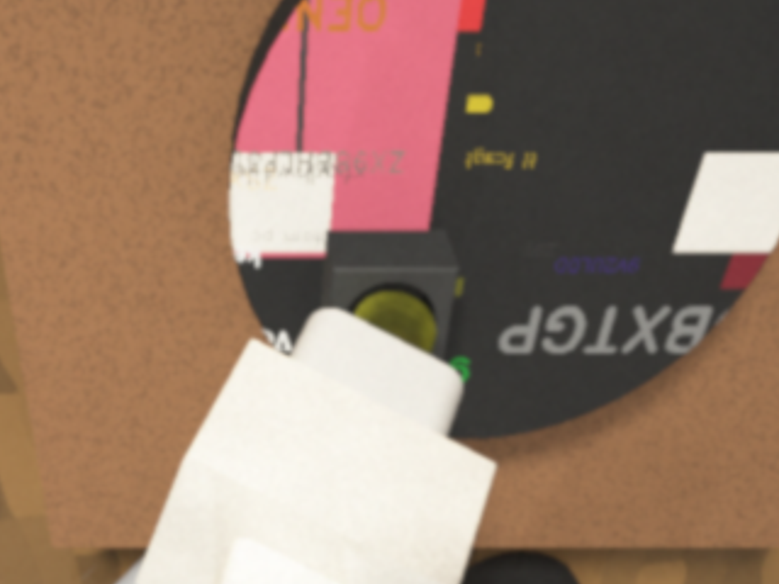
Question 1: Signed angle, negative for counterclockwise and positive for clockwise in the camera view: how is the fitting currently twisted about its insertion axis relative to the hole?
19°
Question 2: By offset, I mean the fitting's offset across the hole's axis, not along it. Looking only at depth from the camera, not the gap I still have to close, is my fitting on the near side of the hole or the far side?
It's on the near side.
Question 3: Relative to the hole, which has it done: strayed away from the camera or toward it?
toward
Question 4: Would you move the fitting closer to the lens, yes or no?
No
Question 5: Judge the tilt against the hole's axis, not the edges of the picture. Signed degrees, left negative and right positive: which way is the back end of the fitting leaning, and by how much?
-23°
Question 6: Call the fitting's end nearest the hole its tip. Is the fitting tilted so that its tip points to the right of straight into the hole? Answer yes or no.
yes
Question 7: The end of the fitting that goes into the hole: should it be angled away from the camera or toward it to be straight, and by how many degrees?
Away from the camera, 3°
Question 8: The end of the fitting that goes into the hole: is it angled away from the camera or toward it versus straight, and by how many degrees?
Toward the camera, 3°
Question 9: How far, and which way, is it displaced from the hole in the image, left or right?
1.1 mm right
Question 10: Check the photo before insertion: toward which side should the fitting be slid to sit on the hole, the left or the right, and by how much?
The left, 1.1 mm
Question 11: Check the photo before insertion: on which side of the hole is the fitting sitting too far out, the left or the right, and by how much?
The right, 1.1 mm
